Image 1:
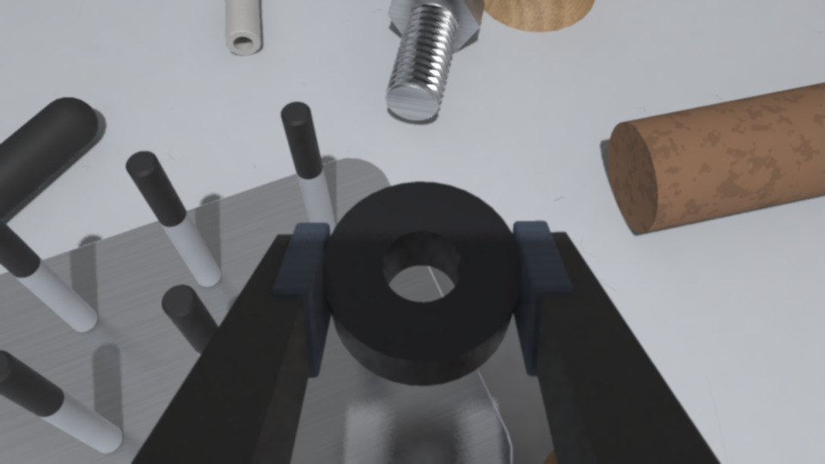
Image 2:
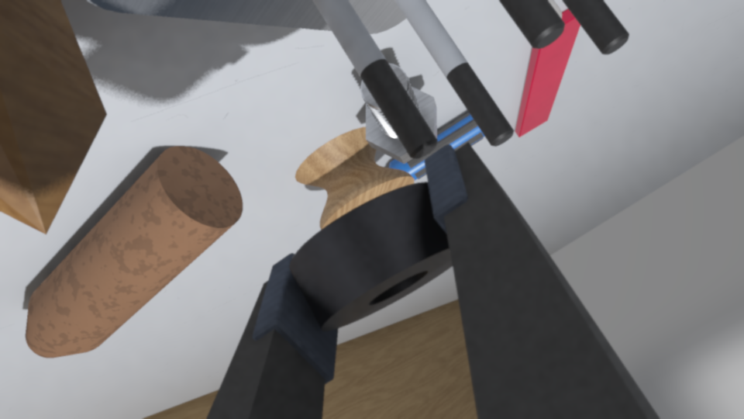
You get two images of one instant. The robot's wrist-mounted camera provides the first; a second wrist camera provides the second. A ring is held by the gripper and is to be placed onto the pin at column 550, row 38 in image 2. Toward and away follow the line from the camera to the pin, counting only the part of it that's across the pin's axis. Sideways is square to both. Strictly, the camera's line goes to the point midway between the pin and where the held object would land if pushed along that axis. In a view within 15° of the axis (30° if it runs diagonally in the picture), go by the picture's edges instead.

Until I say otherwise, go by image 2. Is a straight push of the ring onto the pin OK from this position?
No. Shift the ring 43.0 mm right. Then slide it straight on.
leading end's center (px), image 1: x=421, y=297
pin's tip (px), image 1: x=178, y=299
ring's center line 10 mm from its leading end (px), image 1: x=422, y=271
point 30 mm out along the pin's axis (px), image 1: x=114, y=211
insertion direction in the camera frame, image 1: [0.02, 0.49, 0.87]
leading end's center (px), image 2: x=364, y=228
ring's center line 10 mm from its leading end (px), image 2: x=393, y=278
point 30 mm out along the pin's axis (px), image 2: x=660, y=189
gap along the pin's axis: 9.8 mm
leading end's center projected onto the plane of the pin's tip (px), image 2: x=337, y=180
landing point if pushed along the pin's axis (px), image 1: x=421, y=321
